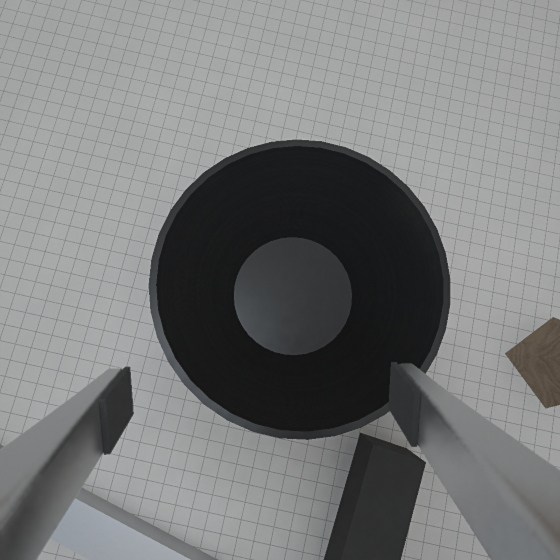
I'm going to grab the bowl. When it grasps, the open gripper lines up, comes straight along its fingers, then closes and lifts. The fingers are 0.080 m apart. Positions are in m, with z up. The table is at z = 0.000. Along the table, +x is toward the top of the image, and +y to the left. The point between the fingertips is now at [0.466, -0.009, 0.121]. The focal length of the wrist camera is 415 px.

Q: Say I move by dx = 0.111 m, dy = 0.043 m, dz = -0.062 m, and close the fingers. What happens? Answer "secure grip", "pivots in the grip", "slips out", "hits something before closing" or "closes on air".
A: hits something before closing

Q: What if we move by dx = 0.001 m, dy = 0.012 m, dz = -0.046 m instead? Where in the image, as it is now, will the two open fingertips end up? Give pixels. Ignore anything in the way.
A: [136, 374] and [327, 371]

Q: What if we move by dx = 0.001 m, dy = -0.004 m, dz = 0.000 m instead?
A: [145, 385] and [400, 380]

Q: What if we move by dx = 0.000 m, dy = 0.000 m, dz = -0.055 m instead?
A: [171, 376] and [352, 372]

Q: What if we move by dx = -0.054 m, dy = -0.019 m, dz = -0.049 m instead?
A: [209, 513] and [403, 507]

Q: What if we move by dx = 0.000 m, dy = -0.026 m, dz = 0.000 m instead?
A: [216, 389] and [469, 385]

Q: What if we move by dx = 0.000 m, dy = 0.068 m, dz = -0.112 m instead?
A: [73, 368] and [214, 366]

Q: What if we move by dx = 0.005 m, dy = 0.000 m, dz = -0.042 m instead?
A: [164, 366] and [358, 363]
